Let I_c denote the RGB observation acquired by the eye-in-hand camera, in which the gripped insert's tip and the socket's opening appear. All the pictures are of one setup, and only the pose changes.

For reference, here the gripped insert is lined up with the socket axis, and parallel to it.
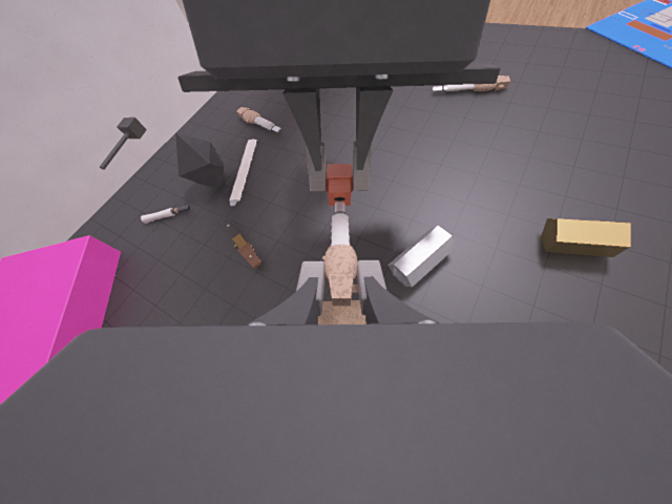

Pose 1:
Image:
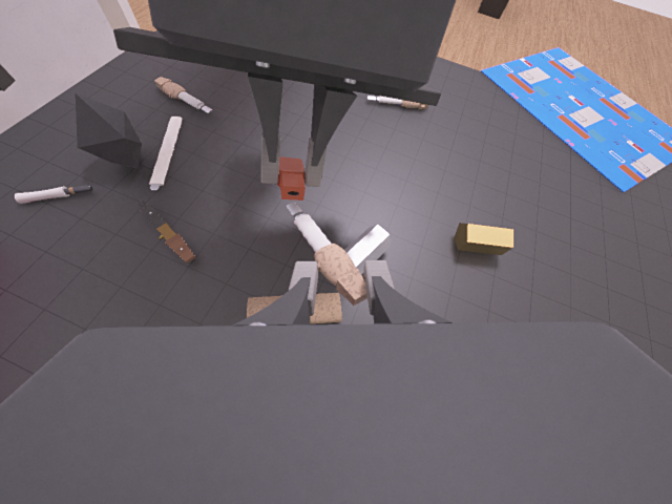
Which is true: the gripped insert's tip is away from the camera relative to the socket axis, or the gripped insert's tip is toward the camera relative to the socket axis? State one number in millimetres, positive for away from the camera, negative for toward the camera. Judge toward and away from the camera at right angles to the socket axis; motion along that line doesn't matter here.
-2.7
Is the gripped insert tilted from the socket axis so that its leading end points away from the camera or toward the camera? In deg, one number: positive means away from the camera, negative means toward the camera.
-4
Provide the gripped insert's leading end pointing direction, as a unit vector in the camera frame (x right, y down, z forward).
[-0.53, -0.68, 0.50]
